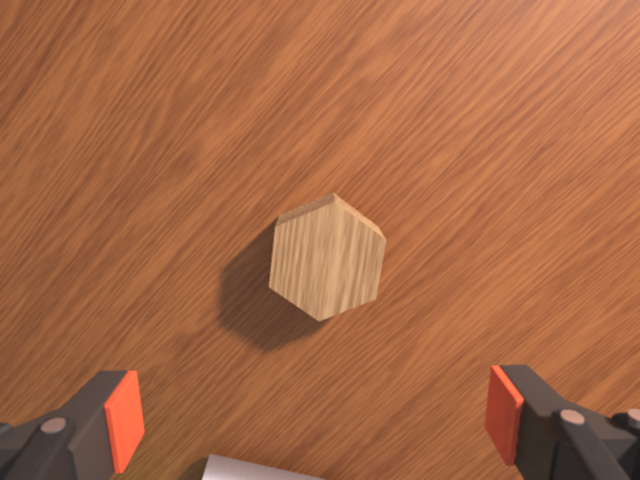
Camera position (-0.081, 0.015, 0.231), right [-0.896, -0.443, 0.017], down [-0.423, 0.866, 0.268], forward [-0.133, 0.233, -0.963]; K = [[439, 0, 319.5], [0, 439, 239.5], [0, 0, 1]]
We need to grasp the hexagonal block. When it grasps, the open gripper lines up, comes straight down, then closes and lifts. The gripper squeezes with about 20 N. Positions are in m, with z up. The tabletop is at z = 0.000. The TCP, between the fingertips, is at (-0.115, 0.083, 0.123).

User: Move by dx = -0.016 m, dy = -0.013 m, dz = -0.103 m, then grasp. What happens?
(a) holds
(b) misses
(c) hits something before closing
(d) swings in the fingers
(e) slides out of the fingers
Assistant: a
